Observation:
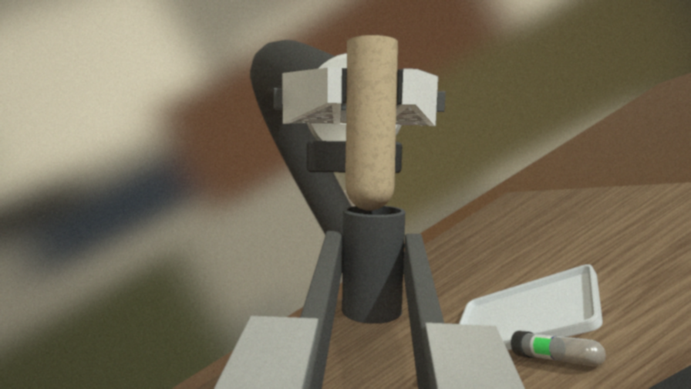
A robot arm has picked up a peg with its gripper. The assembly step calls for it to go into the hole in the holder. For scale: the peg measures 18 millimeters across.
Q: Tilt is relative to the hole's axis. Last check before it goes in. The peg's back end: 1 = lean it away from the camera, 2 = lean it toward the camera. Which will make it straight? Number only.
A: 2
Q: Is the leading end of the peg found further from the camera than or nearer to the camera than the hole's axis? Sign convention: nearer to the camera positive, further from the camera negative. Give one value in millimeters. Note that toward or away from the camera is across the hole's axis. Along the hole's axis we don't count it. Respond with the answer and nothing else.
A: 1.1
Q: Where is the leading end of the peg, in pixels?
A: x=369, y=209
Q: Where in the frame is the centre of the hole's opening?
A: x=374, y=209
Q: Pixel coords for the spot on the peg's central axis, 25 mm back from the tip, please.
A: x=370, y=141
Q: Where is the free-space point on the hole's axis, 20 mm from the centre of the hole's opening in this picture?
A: x=375, y=156
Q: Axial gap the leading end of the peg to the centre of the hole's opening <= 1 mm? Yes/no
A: yes
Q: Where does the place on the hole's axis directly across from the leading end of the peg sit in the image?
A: x=374, y=209
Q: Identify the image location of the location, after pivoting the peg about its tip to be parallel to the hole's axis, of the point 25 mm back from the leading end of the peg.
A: x=370, y=141
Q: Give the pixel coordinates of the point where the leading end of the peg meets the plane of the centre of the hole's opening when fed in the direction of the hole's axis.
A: x=369, y=210
